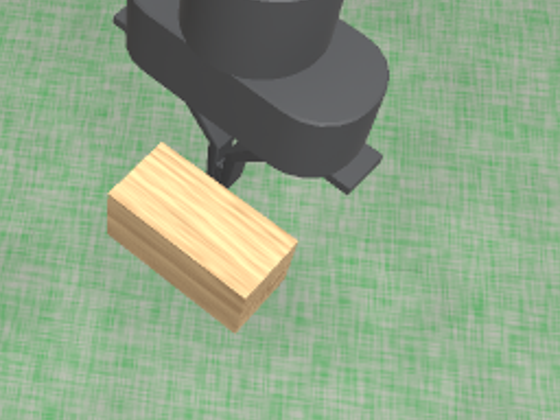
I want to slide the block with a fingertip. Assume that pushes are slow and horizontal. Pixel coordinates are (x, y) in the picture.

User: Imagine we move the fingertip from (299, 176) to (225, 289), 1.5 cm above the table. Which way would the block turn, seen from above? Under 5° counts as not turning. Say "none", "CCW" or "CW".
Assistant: CW
